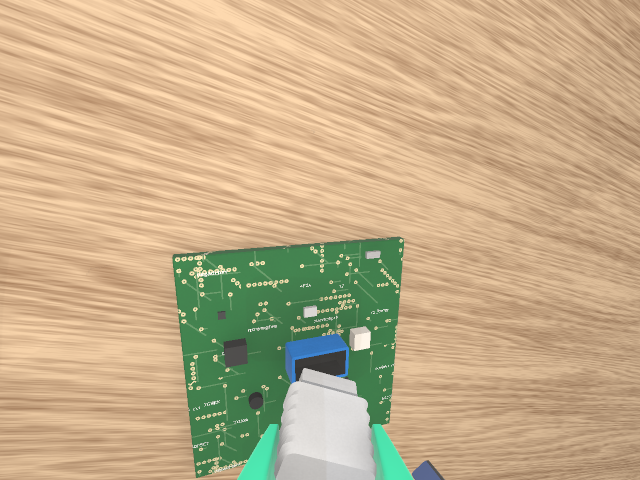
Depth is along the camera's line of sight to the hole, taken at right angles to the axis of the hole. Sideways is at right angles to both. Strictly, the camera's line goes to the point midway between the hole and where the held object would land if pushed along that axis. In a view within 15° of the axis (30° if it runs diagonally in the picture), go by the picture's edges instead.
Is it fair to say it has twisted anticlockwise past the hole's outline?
No

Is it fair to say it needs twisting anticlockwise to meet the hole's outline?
Yes

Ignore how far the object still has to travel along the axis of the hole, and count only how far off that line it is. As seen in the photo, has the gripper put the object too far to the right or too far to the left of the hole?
It has put it too far to the left.

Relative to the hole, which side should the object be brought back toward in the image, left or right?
Right

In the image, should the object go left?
No

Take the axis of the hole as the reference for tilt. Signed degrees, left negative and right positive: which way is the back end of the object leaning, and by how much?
-19°

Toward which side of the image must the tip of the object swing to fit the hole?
Left

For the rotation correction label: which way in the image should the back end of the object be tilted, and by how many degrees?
Right, 19°

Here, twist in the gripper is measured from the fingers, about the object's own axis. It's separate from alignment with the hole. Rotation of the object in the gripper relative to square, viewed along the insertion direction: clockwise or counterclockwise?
Clockwise
